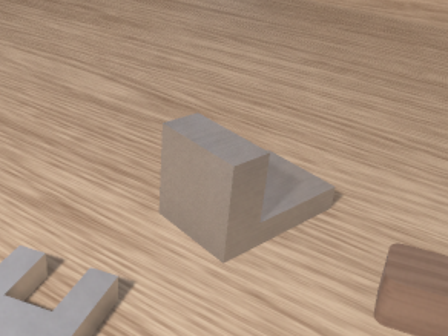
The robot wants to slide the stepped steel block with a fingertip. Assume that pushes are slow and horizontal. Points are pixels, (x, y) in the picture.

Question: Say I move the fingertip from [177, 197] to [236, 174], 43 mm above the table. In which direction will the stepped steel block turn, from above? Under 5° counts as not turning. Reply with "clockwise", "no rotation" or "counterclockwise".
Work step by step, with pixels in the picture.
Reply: In the picture, it goes mostly right.
The center of mass is at [233, 188]. Projected to the push's height, it's at [238, 146].
The push's line passes below the center of mass.
Pushing right, below the center of mass, turns it counterclockwise.
Answer: counterclockwise
